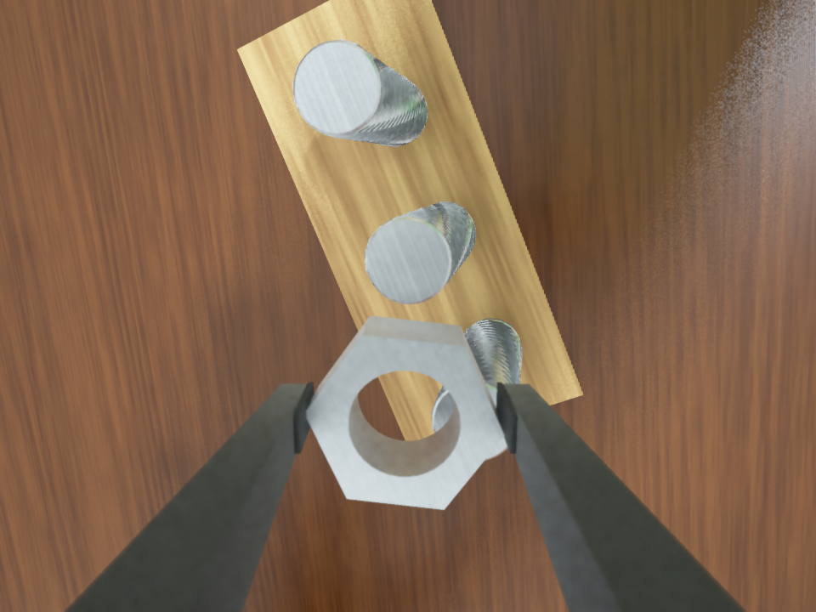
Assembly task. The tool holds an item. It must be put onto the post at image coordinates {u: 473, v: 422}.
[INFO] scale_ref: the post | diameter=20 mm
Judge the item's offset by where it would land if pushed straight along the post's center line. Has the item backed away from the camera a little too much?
No
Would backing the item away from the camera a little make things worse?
No
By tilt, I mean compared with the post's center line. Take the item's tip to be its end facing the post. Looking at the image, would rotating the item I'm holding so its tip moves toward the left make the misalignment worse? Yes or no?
Yes
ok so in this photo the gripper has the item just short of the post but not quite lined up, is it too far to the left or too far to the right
too far to the left
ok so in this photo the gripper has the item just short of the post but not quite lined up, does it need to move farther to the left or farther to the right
farther to the right
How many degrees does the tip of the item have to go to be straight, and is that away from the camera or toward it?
4°, toward the camera
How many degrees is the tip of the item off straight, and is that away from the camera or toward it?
4°, away from the camera
